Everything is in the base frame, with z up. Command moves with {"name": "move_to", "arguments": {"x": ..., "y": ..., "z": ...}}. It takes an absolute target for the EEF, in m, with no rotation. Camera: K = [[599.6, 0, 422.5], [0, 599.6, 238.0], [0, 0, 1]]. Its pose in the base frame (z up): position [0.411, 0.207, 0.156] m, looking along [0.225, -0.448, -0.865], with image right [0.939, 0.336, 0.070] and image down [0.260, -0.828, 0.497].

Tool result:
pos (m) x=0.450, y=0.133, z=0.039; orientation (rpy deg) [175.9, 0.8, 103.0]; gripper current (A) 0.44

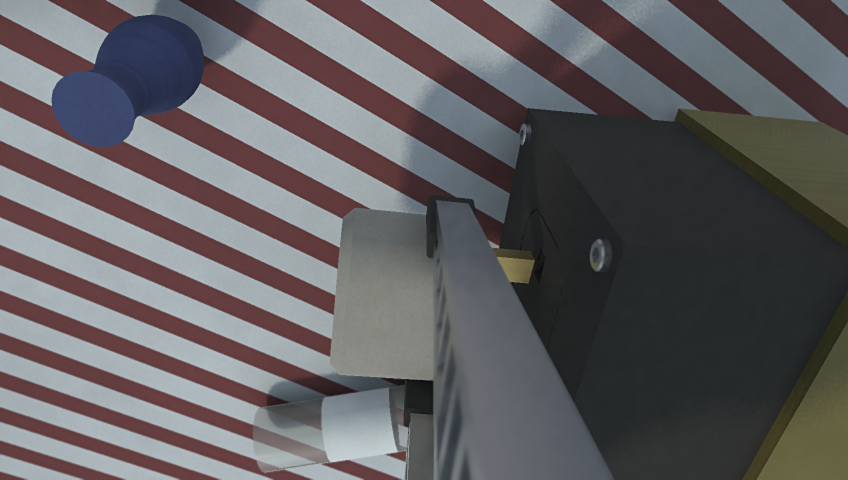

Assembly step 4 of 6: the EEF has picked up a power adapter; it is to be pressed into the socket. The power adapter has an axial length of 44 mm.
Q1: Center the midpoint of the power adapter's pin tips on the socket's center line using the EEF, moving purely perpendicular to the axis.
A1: {"name": "move_to", "arguments": {"x": 0.450, "y": 0.133, "z": 0.038}}
